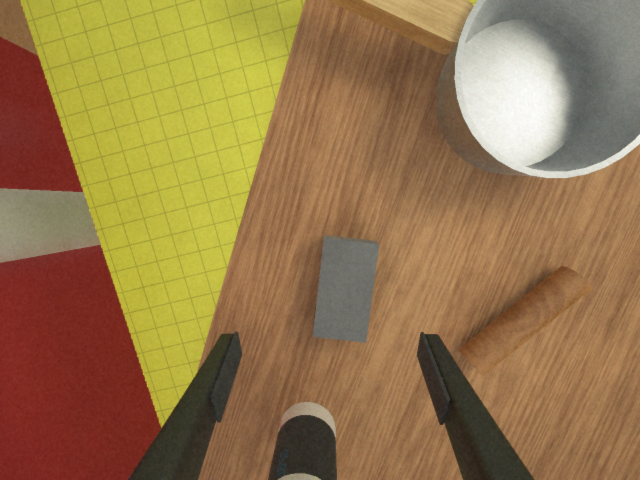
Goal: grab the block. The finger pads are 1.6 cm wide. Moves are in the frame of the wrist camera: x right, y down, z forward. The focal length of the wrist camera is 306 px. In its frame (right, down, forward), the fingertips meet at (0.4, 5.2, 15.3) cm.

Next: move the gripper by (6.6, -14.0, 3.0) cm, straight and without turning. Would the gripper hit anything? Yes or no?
Yes
